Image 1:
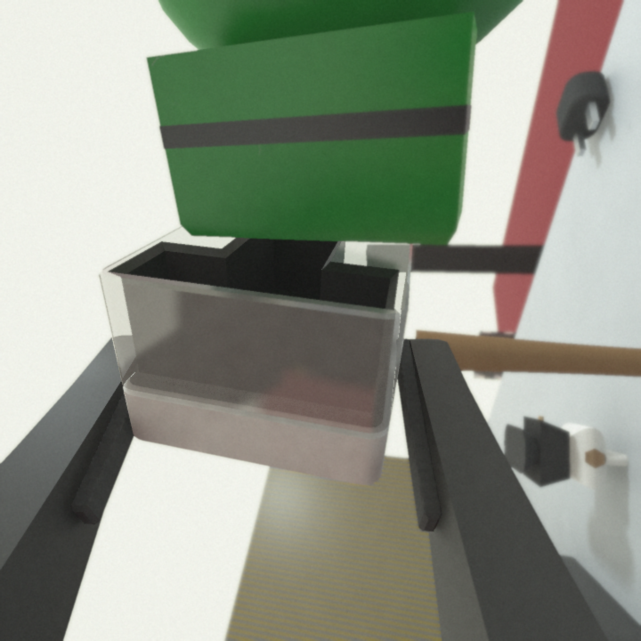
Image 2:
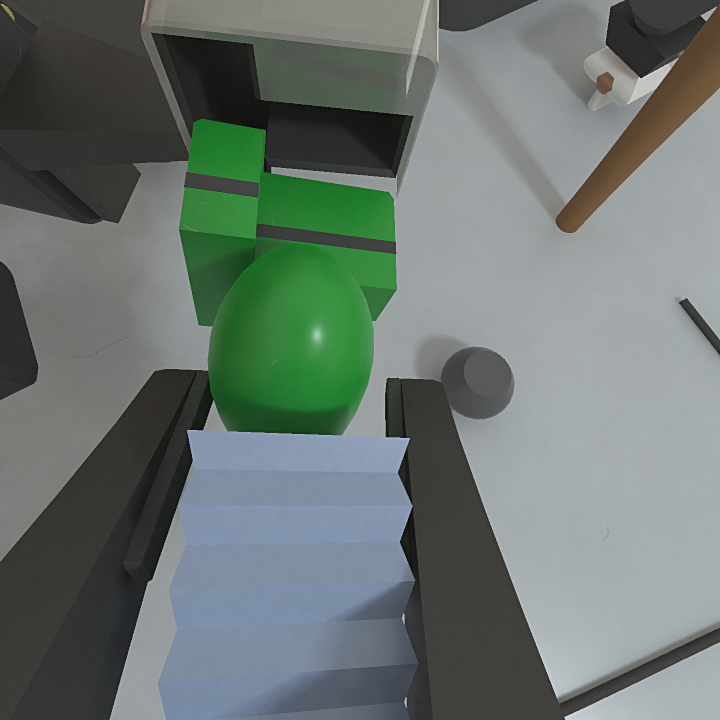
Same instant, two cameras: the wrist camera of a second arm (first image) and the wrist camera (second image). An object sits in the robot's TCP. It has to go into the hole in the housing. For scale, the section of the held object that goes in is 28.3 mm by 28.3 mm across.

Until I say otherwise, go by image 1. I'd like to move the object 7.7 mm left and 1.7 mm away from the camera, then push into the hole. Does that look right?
Not yet. Tilt the object's back end 6.1° right and 3.1° towards the camera, pivoting on its tip. Roll it 7.9° counterclockwise, as seen from its back end. Then make that move, and slide it straight in.
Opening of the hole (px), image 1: x=284, y=244
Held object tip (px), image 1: x=345, y=211
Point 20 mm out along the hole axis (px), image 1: x=285, y=71
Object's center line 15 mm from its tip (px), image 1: x=340, y=74
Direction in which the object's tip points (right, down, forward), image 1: [0.06, 0.90, 0.43]
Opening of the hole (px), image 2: x=297, y=139
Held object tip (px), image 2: x=297, y=201
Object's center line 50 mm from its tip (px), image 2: x=280, y=540
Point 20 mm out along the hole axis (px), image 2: x=287, y=269
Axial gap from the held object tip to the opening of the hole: 5.1 mm
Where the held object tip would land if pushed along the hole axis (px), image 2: x=299, y=172
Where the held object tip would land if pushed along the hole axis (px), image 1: x=342, y=250
